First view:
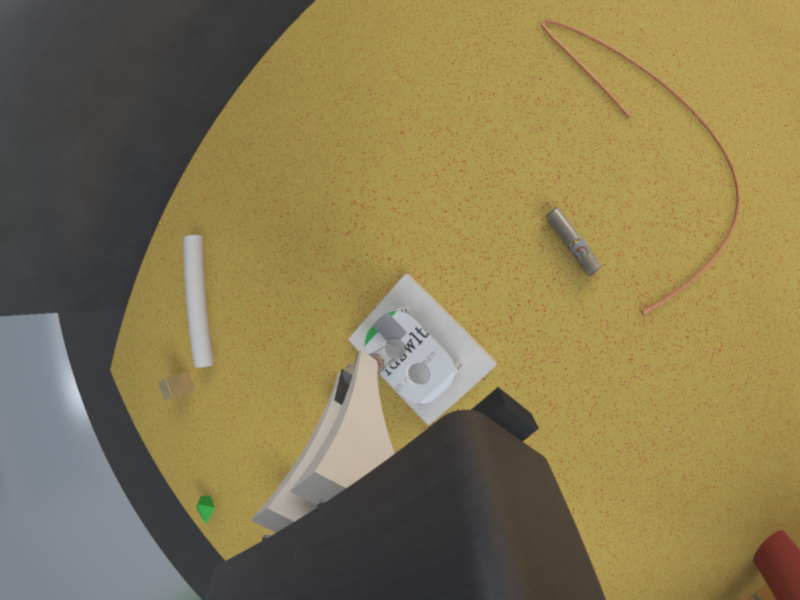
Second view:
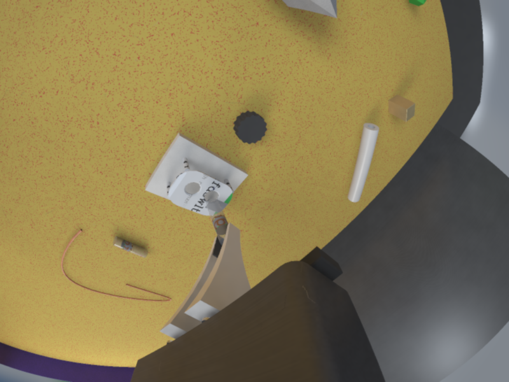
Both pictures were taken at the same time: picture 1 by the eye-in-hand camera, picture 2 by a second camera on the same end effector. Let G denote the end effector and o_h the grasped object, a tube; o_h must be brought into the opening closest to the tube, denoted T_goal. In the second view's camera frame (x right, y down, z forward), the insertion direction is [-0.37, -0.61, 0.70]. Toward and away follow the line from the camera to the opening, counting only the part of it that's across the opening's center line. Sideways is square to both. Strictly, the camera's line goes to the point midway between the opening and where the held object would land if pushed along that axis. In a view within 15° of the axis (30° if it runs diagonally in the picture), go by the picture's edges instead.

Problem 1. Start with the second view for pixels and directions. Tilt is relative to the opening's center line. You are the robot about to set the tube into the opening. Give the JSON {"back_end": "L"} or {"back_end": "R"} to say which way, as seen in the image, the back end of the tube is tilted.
{"back_end": "R"}

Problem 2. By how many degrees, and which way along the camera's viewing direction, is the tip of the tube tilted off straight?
4° away from the camera

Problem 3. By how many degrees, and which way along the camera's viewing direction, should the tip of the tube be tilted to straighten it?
4° toward the camera

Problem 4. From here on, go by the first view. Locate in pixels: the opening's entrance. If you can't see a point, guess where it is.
[394, 349]

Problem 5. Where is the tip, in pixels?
[391, 352]

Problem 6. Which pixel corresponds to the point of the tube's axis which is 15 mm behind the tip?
[381, 359]

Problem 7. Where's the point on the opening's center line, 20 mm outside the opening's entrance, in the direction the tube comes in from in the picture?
[382, 354]

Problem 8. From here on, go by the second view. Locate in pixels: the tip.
[212, 203]

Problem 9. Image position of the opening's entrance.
[211, 197]

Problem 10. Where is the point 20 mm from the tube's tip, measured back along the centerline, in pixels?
[217, 217]

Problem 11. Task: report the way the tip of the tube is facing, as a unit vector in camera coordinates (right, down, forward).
[-0.39, -0.55, 0.74]

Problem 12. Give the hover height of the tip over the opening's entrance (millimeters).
9.3

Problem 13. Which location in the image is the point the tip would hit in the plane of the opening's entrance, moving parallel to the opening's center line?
[210, 197]

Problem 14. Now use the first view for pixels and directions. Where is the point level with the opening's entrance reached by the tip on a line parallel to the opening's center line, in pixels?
[396, 350]

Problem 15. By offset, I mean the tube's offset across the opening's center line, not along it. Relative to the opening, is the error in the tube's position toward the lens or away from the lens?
Toward the lens

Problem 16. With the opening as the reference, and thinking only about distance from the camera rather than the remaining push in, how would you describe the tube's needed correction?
Further from the camera
